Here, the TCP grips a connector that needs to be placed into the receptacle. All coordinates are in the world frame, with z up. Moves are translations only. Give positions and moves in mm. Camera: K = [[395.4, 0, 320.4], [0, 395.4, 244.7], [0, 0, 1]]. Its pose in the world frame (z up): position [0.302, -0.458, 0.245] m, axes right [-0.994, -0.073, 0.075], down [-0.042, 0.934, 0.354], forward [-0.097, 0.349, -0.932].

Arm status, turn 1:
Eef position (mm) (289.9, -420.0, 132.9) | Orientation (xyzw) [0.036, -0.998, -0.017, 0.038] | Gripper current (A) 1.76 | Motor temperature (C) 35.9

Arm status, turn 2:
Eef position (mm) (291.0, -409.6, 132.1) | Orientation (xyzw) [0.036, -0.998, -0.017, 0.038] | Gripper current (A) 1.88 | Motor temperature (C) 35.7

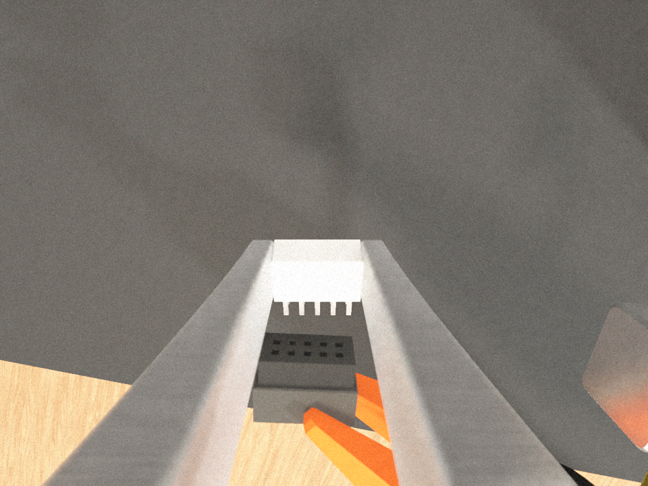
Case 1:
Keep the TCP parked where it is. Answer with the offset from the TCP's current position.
(0.0, 0.0, 0.0)

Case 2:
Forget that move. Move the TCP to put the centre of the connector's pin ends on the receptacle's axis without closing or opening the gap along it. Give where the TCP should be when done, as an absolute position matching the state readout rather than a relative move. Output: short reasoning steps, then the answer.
Now at (291.0, -409.6, 132.1)
Move by (3.2, 0.5, 8.6)
x: 291.0 + 3.2 = 294.2
y: -409.6 + 0.5 = -409.1
z: 132.1 + 8.6 = 140.7
=> (294.2, -409.1, 140.7)

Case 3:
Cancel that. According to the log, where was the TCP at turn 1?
(289.9, -420.0, 132.9)
